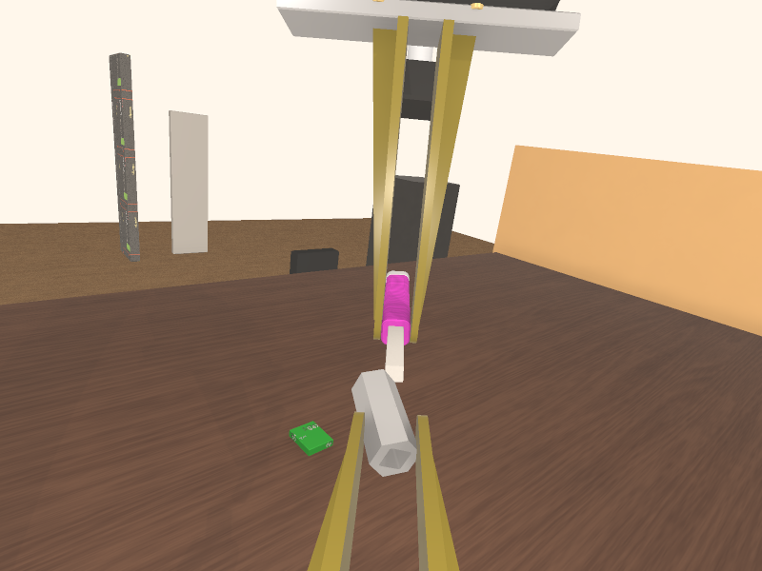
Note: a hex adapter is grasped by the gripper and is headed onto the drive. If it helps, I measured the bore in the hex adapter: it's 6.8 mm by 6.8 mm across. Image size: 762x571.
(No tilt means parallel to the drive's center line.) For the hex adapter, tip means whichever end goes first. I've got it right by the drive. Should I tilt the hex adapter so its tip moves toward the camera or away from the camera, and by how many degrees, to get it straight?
Tip away from the camera, 8.0°
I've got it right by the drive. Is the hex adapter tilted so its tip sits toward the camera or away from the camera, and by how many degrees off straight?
Tip toward the camera, 8.0°
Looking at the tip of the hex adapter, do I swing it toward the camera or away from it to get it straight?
Away
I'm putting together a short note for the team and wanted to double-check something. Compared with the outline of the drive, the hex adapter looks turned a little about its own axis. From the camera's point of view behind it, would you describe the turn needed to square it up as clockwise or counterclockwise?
Counterclockwise
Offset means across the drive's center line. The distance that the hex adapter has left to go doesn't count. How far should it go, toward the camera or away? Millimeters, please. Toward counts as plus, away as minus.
-1.5 mm
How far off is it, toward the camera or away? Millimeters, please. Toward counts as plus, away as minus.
+1.5 mm
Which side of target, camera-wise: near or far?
Near.
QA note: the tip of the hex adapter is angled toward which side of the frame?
Left
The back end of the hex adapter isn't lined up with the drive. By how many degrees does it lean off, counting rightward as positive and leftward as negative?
+15.8°
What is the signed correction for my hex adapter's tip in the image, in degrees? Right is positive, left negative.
15.8°
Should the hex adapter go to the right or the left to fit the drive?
It should go to the right.
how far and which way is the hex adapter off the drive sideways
6.8 mm left
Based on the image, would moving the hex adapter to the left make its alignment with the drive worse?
Yes
